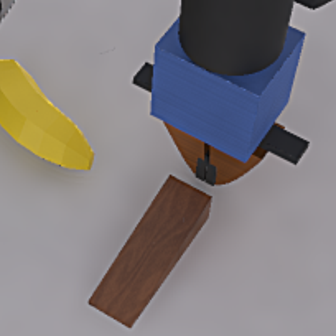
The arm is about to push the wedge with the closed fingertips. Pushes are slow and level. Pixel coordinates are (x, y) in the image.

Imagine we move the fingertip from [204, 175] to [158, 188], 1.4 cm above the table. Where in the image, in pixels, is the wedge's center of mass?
[160, 238]

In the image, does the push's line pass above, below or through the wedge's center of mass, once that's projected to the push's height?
Above it

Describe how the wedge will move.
It slides, and turns counterclockwise by about 10° (seen from above).
